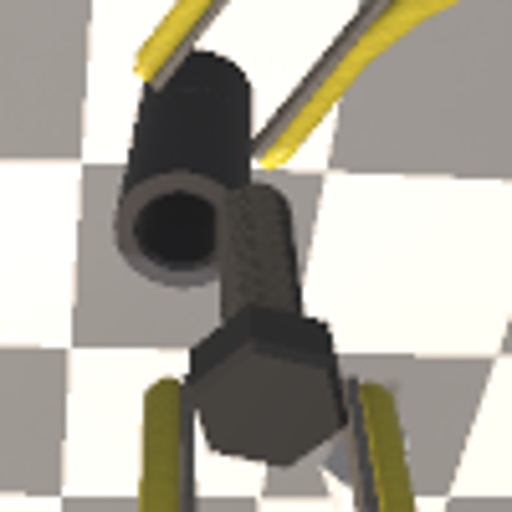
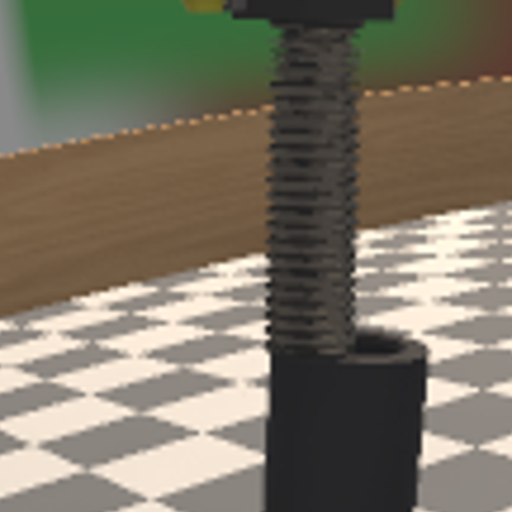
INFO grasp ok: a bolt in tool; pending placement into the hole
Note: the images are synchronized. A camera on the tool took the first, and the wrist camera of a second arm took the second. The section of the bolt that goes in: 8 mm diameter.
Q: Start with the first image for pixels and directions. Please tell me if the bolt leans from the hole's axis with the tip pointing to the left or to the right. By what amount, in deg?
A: 3 degrees left
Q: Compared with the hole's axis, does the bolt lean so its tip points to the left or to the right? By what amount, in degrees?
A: 3 degrees left
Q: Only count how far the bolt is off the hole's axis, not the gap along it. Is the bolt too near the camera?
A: Yes
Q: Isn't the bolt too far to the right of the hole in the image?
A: Yes
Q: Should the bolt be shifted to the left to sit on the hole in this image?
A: Yes
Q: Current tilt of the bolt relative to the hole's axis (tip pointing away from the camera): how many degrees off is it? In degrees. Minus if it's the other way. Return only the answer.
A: 1
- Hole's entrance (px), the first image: (181, 231)
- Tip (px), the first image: (254, 213)
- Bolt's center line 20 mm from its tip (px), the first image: (263, 320)
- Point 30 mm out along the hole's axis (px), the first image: (159, 407)
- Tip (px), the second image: (309, 350)
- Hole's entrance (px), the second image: (350, 343)
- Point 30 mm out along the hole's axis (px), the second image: (371, 8)
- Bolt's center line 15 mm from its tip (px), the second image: (313, 173)
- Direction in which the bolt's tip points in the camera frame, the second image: [-0.01, 0.91, 0.42]
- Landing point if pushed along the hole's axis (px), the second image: (308, 359)
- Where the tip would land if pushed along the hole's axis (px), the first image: (254, 209)
